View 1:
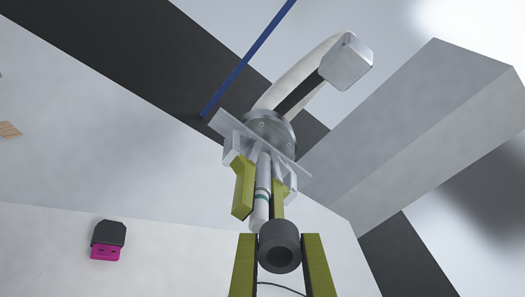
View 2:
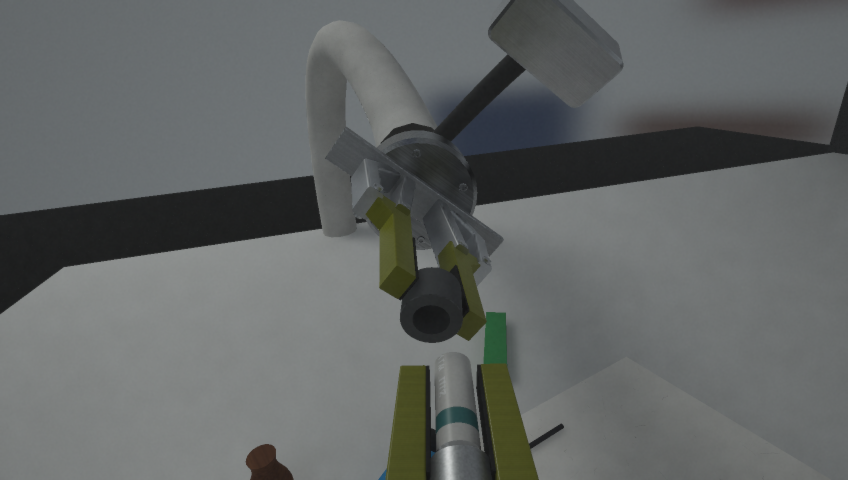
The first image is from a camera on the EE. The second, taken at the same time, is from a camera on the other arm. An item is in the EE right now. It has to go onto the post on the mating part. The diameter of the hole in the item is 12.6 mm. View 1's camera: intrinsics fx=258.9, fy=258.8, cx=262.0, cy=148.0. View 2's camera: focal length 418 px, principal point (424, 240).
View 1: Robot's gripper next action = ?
Shift the item 11.1 mm to the left and 3.5 mm further from the camera. Then slide it straight on.
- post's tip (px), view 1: (258, 228)
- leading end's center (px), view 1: (278, 234)
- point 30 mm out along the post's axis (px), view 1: (256, 271)
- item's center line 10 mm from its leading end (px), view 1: (279, 248)
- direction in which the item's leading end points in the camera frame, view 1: [0.04, -0.34, 0.94]
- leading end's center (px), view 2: (431, 320)
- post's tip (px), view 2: (452, 360)
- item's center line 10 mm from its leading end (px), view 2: (431, 301)
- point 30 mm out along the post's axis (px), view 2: (448, 303)
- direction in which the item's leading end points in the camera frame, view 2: [-0.04, 0.50, -0.87]
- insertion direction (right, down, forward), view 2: [-0.01, 0.49, -0.87]
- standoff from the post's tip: 9.0 mm
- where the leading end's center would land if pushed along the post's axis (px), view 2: (431, 338)
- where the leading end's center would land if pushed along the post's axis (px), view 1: (278, 223)
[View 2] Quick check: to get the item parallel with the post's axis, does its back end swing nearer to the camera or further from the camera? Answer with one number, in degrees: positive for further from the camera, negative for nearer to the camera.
+1
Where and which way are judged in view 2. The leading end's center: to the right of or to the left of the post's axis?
left
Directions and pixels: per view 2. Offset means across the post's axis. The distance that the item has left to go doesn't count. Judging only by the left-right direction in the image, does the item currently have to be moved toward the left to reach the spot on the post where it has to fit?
No
